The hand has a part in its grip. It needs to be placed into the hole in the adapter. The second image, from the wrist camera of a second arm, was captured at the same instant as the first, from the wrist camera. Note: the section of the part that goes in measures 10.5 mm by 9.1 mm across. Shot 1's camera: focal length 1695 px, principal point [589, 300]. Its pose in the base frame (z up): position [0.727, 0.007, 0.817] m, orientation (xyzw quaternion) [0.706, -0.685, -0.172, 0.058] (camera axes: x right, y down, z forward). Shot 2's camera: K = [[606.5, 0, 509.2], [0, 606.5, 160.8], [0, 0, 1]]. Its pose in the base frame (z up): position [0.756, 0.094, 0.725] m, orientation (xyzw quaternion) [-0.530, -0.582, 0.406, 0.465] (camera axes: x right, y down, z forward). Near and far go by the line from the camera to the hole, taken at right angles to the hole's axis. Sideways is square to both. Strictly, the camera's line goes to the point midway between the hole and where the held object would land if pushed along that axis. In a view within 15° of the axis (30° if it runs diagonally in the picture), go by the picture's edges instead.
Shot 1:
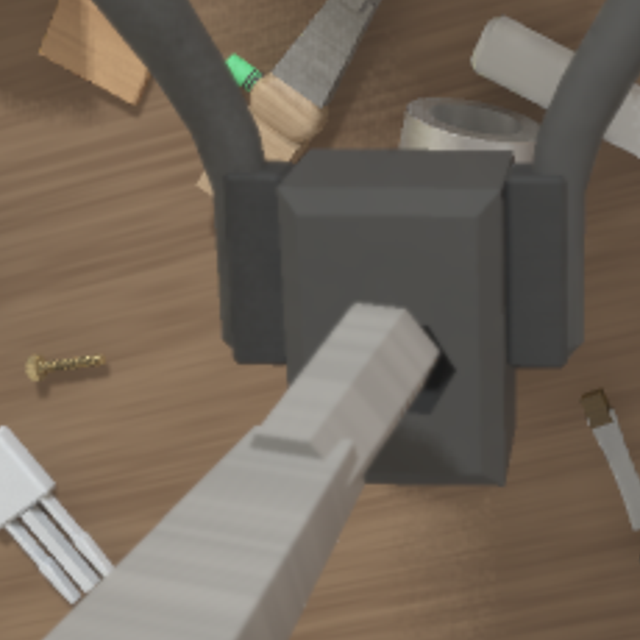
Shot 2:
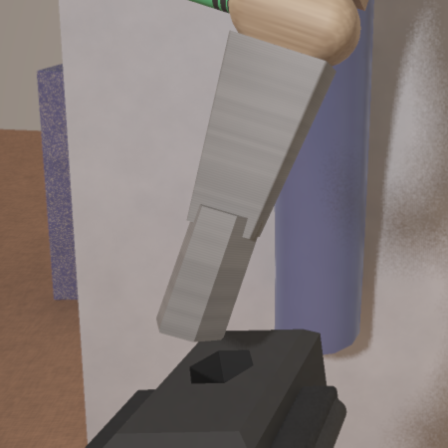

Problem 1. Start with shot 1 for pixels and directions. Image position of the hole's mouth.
[402, 370]
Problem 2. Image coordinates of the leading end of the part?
[390, 343]
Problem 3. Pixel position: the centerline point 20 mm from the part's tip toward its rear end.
[290, 482]
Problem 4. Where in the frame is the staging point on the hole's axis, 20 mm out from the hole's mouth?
[373, 444]
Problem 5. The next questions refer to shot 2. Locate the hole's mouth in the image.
[221, 366]
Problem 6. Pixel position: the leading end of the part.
[188, 330]
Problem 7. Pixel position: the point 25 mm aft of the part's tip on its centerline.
[242, 176]
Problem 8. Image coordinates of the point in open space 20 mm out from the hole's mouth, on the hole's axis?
[202, 257]
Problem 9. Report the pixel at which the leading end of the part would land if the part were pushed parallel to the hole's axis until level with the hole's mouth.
[200, 390]
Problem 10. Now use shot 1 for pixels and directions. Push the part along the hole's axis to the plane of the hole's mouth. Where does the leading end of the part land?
[404, 309]
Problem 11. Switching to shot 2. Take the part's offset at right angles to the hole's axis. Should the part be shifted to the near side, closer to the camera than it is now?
No
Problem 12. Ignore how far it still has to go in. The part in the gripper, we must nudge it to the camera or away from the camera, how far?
Away from the camera, 5.3 mm.
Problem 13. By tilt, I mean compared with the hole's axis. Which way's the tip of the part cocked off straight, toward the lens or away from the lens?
Toward
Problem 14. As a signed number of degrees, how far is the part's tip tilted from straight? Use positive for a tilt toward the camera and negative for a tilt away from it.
+8°
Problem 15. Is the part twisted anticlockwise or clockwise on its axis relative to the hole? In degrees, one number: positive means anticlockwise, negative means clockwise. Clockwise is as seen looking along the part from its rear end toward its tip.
+3
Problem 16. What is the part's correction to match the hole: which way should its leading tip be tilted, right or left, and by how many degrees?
Right, 26 degrees
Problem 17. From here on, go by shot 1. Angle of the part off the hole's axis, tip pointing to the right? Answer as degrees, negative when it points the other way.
+9
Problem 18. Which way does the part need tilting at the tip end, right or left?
Left
